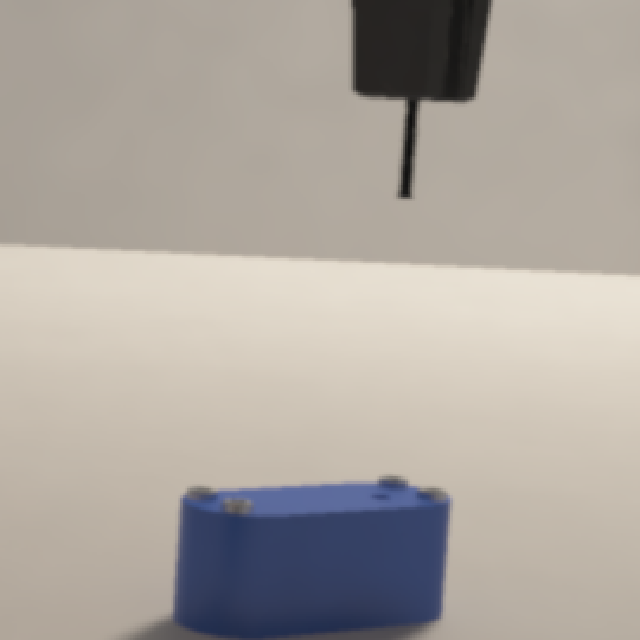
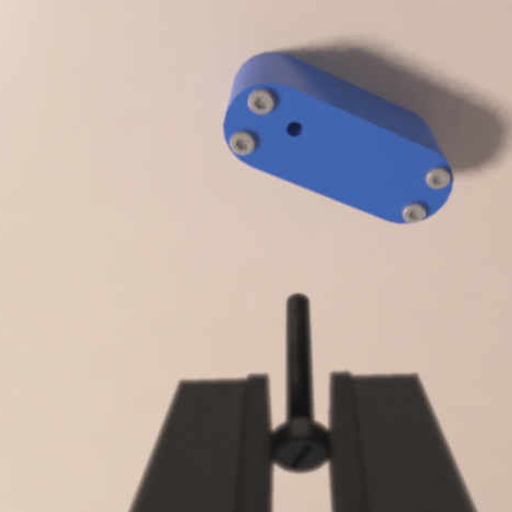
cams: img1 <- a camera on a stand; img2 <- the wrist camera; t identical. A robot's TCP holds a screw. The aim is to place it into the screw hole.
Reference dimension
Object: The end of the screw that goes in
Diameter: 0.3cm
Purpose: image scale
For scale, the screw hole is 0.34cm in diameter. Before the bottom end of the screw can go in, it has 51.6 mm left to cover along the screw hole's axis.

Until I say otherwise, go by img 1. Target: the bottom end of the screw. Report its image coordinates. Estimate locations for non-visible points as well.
[404, 198]
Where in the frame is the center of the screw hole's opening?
[381, 497]
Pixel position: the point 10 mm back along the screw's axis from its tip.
[409, 139]
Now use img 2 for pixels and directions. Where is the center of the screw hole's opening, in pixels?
[294, 129]
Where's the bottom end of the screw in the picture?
[297, 301]
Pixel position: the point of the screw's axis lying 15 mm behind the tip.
[299, 401]
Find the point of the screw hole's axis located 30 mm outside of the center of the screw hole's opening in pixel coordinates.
[296, 208]
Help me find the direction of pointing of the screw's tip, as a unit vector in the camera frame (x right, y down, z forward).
[-0.03, -0.53, 0.85]
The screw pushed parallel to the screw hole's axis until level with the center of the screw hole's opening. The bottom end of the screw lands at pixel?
[294, 129]
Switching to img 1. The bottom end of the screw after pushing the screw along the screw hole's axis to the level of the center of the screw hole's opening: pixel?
[381, 497]
